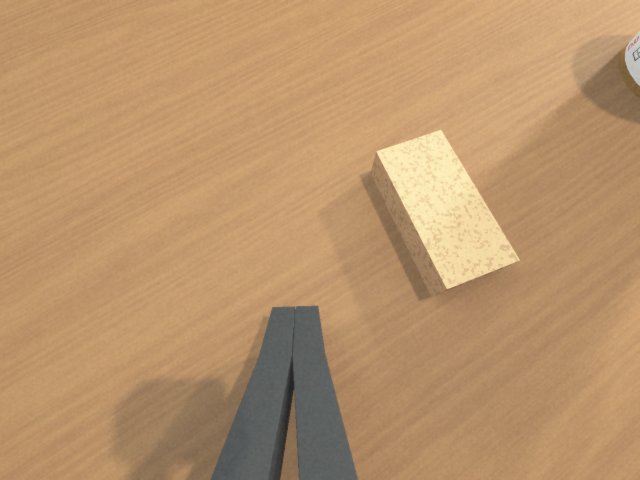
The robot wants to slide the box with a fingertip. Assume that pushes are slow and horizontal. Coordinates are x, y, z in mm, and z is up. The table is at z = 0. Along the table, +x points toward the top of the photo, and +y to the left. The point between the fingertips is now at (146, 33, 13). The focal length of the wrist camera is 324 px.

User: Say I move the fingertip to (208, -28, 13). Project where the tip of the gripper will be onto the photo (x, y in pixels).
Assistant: (421, 192)

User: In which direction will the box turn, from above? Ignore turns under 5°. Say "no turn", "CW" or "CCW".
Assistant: CW

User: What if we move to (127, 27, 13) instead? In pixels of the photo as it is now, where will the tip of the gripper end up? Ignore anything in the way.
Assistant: (310, 369)

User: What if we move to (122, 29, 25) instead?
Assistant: (303, 384)
